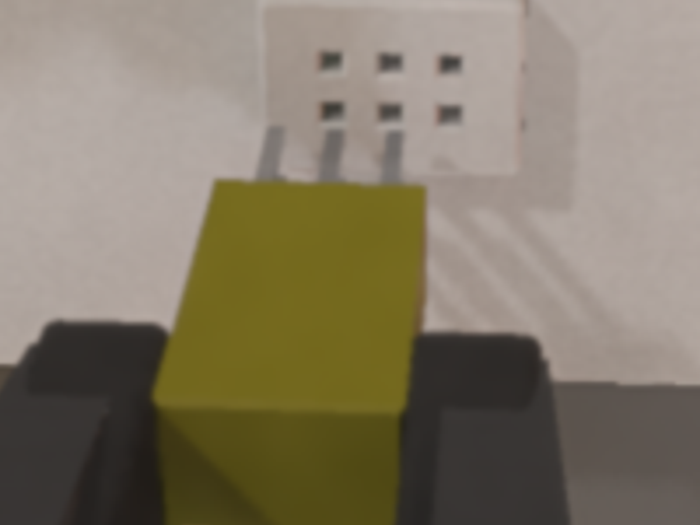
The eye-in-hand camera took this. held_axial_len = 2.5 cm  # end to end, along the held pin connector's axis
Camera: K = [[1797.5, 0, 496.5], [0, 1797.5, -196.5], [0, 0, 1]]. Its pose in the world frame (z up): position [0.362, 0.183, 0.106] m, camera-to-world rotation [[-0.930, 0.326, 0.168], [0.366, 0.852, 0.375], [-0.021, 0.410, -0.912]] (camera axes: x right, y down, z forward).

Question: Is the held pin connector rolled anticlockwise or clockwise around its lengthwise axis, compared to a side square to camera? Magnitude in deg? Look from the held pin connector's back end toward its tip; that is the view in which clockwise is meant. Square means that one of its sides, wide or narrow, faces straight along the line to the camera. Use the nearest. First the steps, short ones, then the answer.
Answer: Across its tip, its midline runs from (268, 157) to (405, 161)
Square to the camera, that would run from (269, 148) to (404, 171)
So it's rolled about 9° anticlockwise
Answer: 9° anticlockwise

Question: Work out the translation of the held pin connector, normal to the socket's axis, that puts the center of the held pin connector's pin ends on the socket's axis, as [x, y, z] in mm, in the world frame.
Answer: [-4.2, -2.1, 0.0]

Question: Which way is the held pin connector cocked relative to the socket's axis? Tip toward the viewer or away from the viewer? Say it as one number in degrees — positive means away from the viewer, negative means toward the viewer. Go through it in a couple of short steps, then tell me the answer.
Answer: If it were straight, the held pin connector would be seen about 36° from end-on
It's seen about 35° from end-on
Its back end leans 36 - 35 = 1° toward the viewer, so its tip points away from the viewer
Answer: 1

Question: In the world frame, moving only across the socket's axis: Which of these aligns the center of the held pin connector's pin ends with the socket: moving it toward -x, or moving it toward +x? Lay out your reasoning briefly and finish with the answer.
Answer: Move to the right ≈ 2.5 mm, along [-0.86, 0.51, 0.00]
Move away from the viewer ≈ -3.9 mm, along [0.51, 0.86, 0.00]
x: 2.5 × -0.86 + -3.9 × 0.51 = -4.1 mm
Answer: -x

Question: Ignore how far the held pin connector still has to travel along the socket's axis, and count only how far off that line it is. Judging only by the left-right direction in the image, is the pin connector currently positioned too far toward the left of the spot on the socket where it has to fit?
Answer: Yes

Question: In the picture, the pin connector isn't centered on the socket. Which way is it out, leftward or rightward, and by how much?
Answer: Leftward, 2.5 mm

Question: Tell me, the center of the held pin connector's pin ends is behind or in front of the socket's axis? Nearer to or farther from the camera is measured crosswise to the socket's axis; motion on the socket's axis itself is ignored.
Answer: behind

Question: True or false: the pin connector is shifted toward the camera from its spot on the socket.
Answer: False

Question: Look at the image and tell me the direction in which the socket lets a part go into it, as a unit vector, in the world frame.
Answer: [0.00, 0.00, -1.00]

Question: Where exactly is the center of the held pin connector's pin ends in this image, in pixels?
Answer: (336, 159)

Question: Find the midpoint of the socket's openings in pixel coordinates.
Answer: (390, 90)

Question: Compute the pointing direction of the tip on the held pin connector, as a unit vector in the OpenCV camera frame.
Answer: [0.02, -0.40, 0.92]

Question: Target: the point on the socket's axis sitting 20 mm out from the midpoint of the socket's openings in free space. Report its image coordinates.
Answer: (360, 318)

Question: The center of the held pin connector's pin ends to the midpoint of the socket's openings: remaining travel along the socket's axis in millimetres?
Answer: 2.1 mm

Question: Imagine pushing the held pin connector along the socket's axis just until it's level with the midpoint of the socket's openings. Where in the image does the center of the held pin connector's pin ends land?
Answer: (340, 139)

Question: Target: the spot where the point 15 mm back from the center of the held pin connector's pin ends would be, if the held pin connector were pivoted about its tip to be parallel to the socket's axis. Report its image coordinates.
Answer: (306, 332)
